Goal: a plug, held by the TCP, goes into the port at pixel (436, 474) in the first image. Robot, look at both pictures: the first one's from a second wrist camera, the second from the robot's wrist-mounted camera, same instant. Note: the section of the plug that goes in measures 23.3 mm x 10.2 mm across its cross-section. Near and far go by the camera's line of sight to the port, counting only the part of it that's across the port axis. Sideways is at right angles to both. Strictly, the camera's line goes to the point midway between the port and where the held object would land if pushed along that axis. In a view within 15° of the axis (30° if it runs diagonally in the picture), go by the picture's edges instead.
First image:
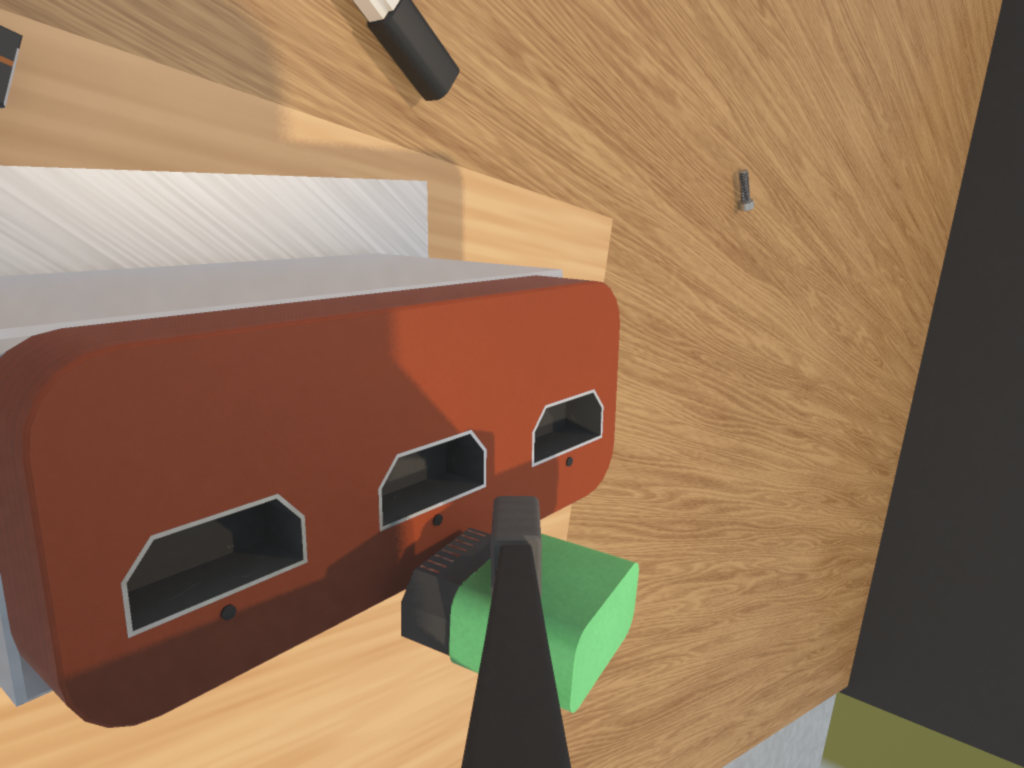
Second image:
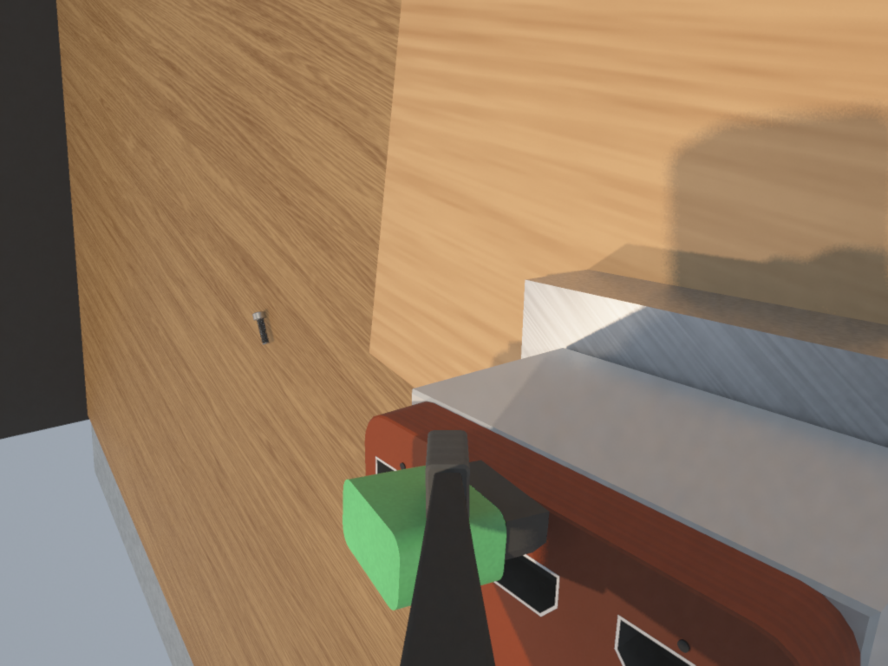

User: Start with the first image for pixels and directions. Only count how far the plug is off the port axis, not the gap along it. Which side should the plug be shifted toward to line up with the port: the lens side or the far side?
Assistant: the lens side

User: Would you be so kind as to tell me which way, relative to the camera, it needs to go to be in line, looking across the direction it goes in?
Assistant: Toward the camera

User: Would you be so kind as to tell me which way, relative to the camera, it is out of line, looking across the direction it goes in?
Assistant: Away from the camera

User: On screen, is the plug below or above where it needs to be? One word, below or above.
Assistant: below

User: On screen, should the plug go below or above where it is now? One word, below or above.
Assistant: above

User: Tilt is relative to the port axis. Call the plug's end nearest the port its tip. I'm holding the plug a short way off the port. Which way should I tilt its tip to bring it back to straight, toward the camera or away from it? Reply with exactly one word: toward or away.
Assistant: away

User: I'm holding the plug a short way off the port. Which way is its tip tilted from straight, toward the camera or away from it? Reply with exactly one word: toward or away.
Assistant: toward
